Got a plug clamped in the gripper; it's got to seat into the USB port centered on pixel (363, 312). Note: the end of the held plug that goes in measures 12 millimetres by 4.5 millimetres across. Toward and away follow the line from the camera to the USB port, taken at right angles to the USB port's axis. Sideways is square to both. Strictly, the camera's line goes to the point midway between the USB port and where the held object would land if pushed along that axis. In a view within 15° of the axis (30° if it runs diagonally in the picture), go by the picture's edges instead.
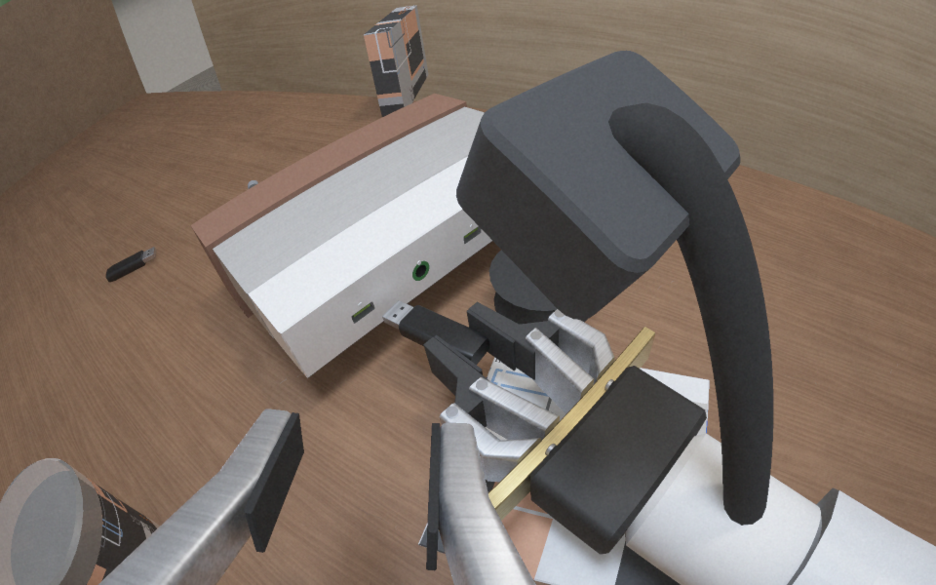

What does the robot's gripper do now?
Swing the plug's back end 11° toward the bottom of the picture, pivoting on its tip. Shift the plug 8.9 mm toward the bottom of the picture and 9.2 mm nearer to the camera. Then push it straight in.
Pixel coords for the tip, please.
(391, 311)
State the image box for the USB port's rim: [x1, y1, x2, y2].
[350, 300, 375, 324]
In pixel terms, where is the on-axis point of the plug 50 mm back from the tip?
(477, 351)
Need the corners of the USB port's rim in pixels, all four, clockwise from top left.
(350, 316), (372, 300), (375, 308), (354, 324)
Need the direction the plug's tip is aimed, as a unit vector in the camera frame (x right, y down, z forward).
[-0.81, -0.32, 0.50]
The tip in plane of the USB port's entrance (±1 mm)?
No
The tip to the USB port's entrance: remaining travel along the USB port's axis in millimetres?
4.8 mm
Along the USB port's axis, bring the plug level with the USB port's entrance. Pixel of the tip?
(385, 306)
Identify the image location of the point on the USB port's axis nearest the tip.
(369, 317)
